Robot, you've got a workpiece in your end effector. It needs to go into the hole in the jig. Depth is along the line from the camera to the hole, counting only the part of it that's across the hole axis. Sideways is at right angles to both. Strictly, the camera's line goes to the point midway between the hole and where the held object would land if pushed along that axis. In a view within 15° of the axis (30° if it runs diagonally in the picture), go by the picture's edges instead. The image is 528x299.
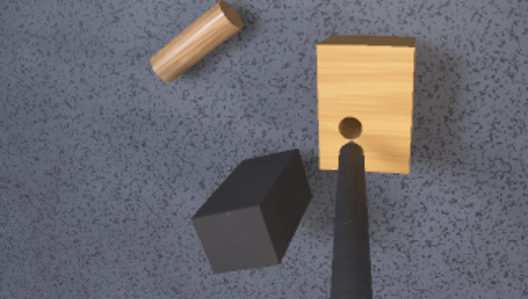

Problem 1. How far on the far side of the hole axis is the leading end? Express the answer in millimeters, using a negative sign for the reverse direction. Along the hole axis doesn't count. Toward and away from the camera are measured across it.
3.8

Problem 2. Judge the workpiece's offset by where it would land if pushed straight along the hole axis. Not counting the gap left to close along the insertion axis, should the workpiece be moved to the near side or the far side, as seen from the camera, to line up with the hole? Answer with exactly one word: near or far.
near

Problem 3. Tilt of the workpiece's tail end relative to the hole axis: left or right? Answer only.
Right

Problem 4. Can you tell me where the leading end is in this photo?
(351, 141)

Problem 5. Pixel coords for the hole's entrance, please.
(350, 128)

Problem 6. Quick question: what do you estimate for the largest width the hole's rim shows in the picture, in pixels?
24

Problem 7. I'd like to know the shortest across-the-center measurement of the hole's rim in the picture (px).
22

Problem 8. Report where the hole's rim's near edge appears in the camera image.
(355, 117)

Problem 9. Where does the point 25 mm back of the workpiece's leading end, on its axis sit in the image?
(351, 162)

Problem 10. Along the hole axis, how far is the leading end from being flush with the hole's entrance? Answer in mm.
4.5 mm

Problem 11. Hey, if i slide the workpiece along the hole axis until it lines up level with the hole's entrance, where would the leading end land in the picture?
(352, 138)
